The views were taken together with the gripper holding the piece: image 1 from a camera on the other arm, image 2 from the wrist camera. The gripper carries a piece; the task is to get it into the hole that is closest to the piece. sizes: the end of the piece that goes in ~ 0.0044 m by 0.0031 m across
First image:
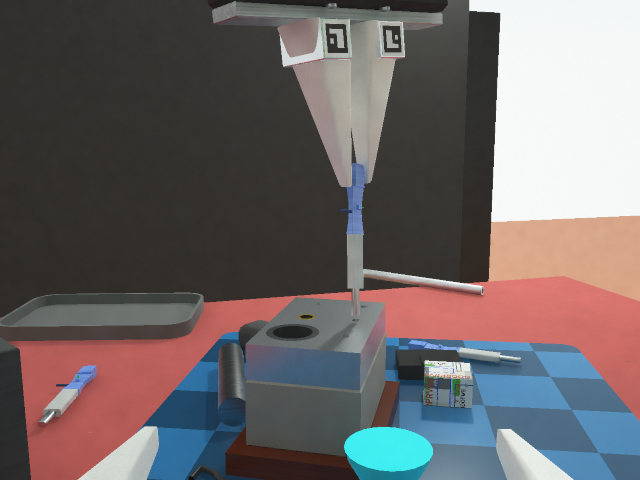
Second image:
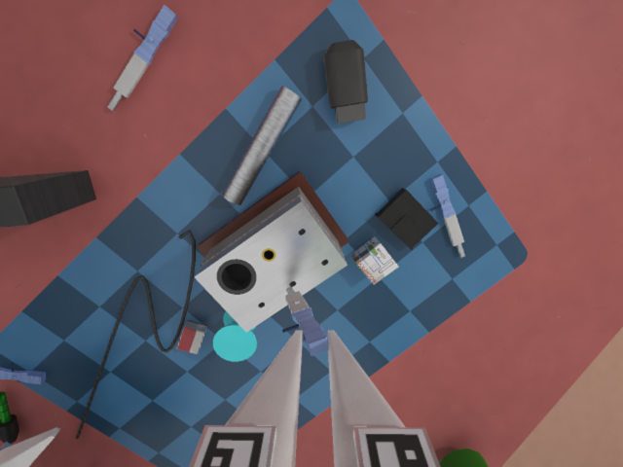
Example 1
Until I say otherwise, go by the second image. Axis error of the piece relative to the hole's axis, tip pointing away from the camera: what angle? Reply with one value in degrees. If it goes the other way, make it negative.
10
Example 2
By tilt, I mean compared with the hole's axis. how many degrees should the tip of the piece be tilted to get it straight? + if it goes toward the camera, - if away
+10°
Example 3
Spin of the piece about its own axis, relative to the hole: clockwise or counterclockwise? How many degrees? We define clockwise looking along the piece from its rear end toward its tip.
Hard to tell from this view: somewhere between 34° clockwise and 1° counterclockwise. A closer look or another angle would help.
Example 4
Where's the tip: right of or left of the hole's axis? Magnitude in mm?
Left, 2.1 mm
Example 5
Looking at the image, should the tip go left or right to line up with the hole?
Right
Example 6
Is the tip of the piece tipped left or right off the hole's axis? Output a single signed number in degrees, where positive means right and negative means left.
-9
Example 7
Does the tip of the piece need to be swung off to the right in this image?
Yes.
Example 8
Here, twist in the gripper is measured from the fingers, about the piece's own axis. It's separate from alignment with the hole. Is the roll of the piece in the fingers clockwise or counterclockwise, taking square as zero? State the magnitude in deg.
Hard to tell from this view: probably between 6° counterclockwise and 41° counterclockwise. I'd look again from closer, or from another side.
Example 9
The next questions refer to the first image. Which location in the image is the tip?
(355, 315)
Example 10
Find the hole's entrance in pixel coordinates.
(355, 320)
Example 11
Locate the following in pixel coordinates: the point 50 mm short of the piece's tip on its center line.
(355, 211)
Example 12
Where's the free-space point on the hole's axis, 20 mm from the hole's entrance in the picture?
(355, 279)
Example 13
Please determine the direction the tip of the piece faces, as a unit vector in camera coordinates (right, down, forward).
[0.00, 1.00, -0.06]
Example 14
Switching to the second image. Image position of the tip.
(289, 289)
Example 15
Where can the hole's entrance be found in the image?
(292, 284)
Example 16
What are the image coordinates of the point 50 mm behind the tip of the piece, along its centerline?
(307, 323)
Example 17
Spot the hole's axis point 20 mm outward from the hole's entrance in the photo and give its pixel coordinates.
(293, 300)
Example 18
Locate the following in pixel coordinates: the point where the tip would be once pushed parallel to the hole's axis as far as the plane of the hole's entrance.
(289, 286)
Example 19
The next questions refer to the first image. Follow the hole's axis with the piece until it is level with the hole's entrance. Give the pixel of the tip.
(355, 321)
